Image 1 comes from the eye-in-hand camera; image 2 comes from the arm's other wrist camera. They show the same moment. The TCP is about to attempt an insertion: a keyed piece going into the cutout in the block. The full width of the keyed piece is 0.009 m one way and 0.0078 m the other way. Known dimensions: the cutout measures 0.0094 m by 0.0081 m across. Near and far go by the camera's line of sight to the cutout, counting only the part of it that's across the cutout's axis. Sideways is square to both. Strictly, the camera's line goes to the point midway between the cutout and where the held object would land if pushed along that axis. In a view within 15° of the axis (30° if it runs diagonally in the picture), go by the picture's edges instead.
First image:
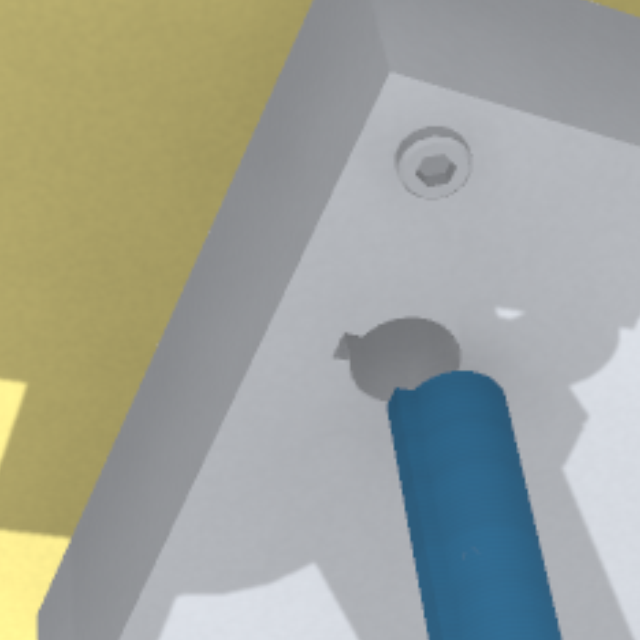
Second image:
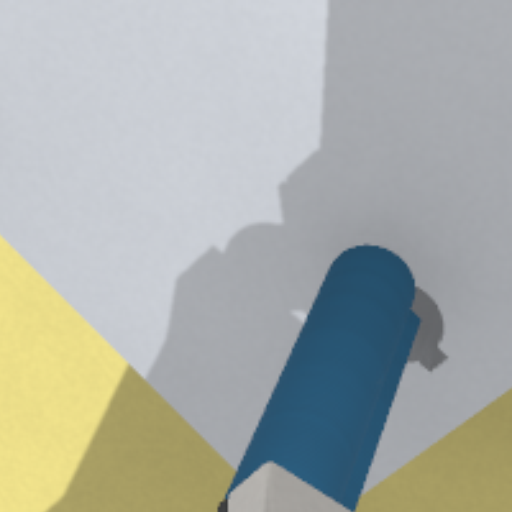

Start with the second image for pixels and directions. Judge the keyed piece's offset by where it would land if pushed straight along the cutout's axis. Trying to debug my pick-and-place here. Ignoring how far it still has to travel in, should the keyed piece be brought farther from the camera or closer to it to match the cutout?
Farther
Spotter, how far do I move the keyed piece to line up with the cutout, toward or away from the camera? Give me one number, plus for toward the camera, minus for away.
-3 mm
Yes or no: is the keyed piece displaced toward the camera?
Yes
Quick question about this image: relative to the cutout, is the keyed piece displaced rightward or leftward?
It's displaced leftward.
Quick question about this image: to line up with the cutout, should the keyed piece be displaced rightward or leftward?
It should be displaced rightward.
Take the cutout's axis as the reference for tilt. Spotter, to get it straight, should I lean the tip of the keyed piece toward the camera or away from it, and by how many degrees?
Toward the camera, 4°
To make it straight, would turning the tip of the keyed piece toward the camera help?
Yes
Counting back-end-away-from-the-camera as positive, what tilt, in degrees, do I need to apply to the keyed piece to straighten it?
4 degrees
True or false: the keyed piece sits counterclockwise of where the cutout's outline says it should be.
True.
